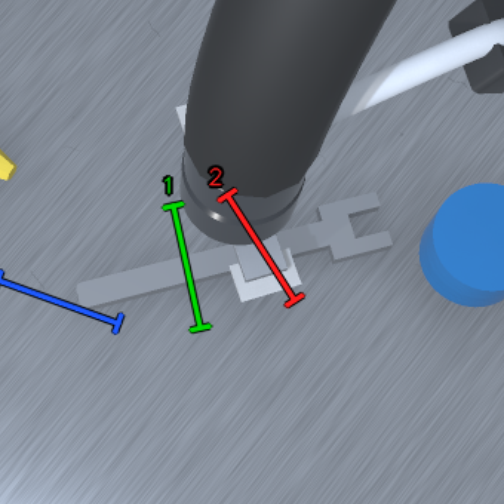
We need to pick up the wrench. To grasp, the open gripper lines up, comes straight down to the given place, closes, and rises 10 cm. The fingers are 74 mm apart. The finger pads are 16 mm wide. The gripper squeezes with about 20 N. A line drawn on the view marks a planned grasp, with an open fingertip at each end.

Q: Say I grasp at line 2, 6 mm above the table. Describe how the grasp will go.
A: It's held firmly, and lifts cleanly.
